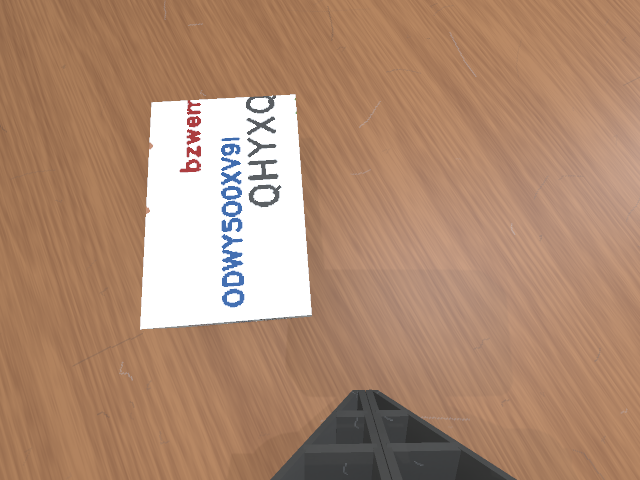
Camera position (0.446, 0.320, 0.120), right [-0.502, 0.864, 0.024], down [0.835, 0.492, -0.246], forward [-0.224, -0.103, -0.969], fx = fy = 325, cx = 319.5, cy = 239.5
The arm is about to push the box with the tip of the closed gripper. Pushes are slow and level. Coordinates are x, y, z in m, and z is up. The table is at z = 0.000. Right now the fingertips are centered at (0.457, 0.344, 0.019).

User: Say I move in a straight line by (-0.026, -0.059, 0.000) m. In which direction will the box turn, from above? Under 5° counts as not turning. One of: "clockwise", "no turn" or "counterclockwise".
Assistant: no turn

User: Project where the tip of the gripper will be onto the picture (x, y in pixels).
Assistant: (242, 224)

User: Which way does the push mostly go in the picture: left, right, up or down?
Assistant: up

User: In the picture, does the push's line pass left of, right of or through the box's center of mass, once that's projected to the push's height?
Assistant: Through it
